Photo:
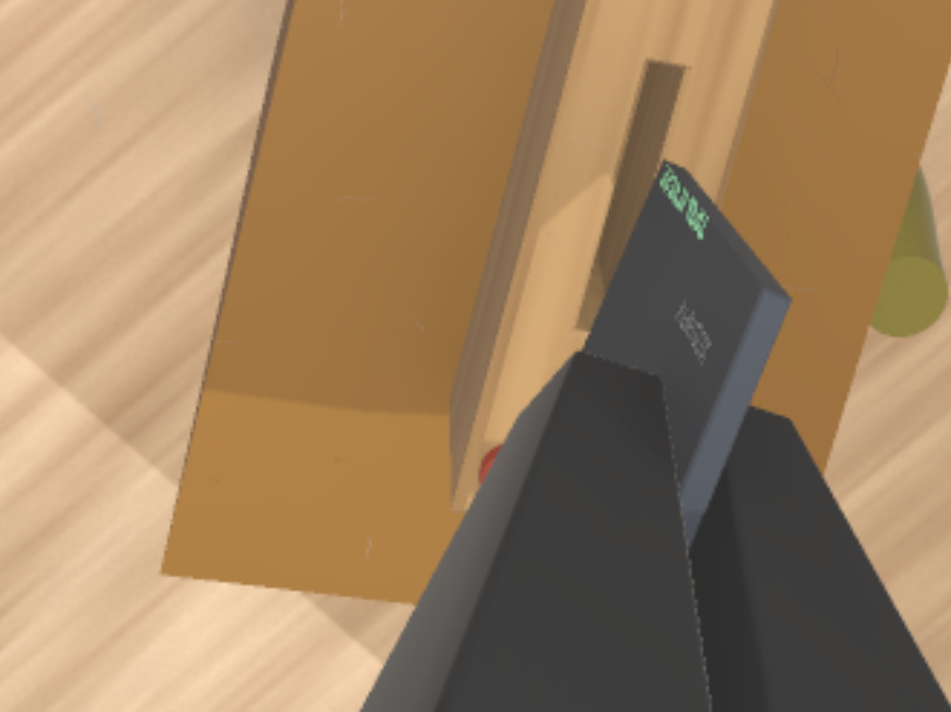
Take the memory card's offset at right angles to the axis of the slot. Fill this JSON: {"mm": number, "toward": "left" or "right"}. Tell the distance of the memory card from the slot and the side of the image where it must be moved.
{"mm": 2.8, "toward": "right"}

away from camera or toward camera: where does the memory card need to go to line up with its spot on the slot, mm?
toward camera, 5.0 mm

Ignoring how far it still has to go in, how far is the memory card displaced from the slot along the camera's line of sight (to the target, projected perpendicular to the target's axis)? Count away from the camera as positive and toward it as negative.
+5.0 mm

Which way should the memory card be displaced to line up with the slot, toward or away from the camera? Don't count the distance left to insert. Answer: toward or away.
toward

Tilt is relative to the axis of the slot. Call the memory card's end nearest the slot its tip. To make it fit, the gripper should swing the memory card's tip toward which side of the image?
Right

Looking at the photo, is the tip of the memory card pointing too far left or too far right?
It's pointing too far left.

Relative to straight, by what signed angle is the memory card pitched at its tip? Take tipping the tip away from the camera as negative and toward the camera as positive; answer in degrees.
-15.1°

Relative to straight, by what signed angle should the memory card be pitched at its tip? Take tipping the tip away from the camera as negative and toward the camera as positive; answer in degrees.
+15.1°

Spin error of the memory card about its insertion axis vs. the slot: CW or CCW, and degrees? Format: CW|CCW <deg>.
CW 12.6

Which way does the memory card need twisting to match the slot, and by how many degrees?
Counterclockwise, 12.6°
